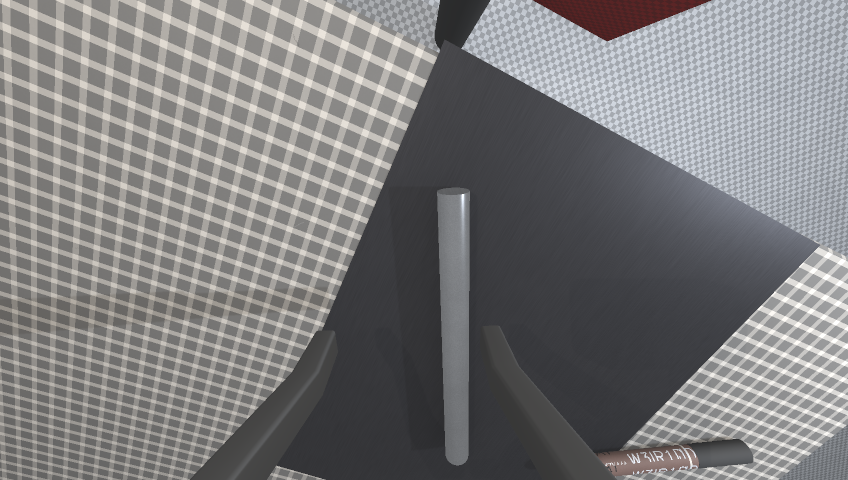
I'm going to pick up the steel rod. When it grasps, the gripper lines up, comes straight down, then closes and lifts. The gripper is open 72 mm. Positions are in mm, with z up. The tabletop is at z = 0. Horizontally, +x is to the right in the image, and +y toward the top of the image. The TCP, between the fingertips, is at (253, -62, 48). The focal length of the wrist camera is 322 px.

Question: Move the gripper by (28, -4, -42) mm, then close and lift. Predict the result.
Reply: It's held firmly, and lifts cleanly.
